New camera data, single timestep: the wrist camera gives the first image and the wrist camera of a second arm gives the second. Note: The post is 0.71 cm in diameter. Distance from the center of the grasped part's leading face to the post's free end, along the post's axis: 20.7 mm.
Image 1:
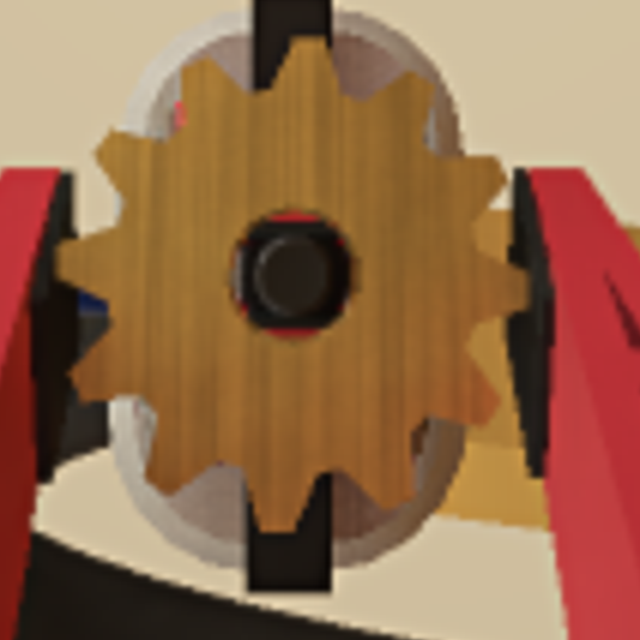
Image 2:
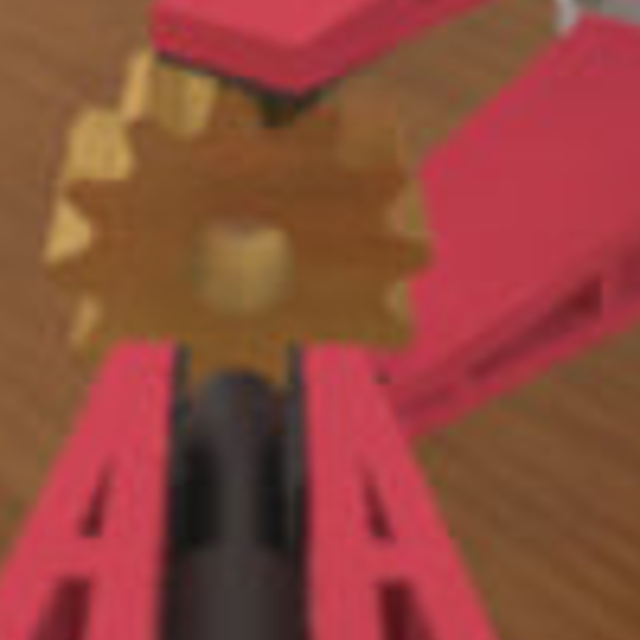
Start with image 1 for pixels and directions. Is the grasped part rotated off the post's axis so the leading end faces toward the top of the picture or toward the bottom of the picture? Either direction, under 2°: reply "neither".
neither
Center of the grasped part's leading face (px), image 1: (293, 275)
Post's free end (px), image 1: (293, 275)
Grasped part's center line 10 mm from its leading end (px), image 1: (293, 275)
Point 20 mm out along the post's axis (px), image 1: (293, 275)
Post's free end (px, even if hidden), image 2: (237, 403)
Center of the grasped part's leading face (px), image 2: (240, 265)
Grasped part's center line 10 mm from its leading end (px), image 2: (240, 210)
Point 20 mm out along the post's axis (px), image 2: (239, 269)
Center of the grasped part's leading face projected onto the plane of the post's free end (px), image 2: (237, 403)
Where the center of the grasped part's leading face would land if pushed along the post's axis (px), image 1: (293, 275)
